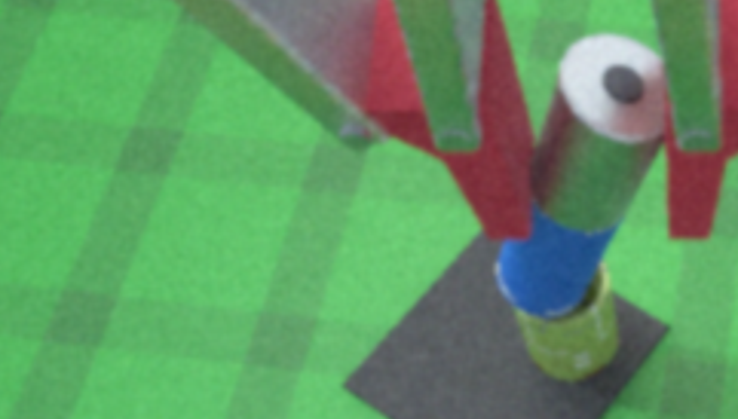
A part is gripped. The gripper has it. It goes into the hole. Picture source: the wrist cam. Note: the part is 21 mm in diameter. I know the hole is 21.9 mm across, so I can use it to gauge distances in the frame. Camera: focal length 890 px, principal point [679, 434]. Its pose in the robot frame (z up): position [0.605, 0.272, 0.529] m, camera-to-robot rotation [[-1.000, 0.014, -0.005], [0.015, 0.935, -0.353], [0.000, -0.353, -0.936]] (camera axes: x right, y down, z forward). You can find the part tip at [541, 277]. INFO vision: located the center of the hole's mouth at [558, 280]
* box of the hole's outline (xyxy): [513, 242, 602, 320]
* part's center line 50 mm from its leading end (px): [592, 155]
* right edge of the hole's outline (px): [601, 270]
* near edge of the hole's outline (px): [568, 318]
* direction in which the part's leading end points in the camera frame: [-0.33, 0.30, 0.89]
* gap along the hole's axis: 6.5 mm
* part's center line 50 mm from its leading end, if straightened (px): [501, 137]
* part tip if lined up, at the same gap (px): [555, 266]
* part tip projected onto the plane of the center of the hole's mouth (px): [545, 291]
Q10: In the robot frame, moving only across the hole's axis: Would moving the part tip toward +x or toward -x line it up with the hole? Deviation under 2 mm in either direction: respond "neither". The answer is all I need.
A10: -x
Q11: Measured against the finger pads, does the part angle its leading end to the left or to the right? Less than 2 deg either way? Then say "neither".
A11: left
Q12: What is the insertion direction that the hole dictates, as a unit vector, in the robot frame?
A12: [0.00, 0.00, -1.00]
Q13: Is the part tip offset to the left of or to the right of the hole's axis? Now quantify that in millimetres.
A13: left, 3.8 mm
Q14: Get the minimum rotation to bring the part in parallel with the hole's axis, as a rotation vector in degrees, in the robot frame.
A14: [2, 19, 0]
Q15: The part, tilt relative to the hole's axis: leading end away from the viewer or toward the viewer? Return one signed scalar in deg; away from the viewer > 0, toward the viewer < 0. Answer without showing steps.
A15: 8
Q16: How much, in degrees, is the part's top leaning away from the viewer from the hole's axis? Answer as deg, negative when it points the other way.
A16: -8
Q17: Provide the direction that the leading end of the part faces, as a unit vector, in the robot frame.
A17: [0.33, -0.04, -0.94]
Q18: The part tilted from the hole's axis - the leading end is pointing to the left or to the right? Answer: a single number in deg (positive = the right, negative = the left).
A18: -18
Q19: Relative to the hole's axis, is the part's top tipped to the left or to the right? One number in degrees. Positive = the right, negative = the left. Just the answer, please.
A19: 18
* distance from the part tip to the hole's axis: 4.3 mm
